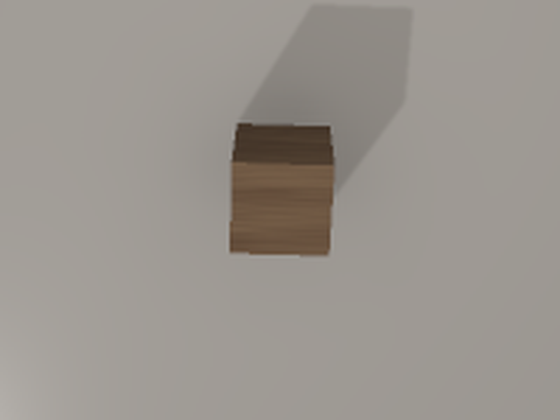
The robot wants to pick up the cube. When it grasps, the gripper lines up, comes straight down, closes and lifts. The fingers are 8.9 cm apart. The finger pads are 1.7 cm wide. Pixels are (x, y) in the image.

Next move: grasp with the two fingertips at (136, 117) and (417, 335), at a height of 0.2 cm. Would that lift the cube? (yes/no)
no
